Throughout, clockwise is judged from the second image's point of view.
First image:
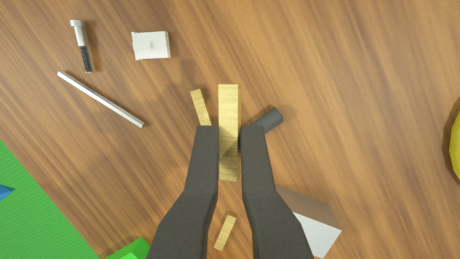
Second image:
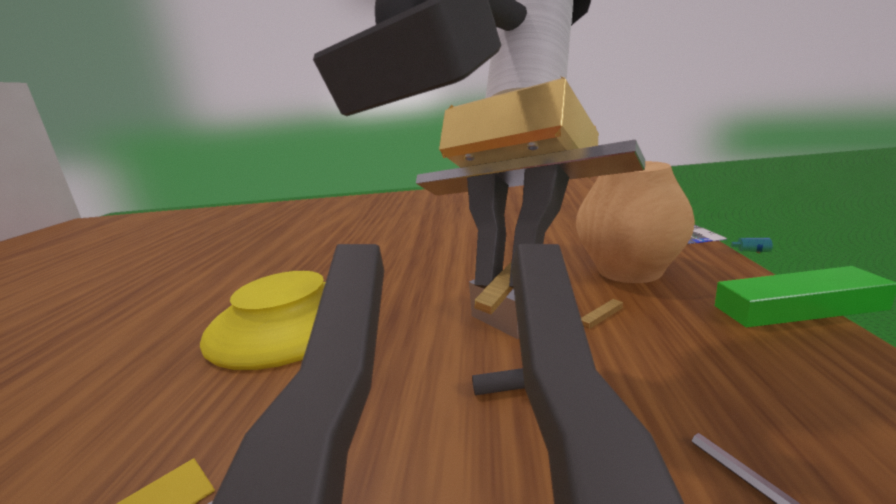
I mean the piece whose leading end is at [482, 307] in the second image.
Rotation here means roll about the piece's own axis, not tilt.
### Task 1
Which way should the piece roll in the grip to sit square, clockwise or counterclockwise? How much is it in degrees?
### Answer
19° counterclockwise
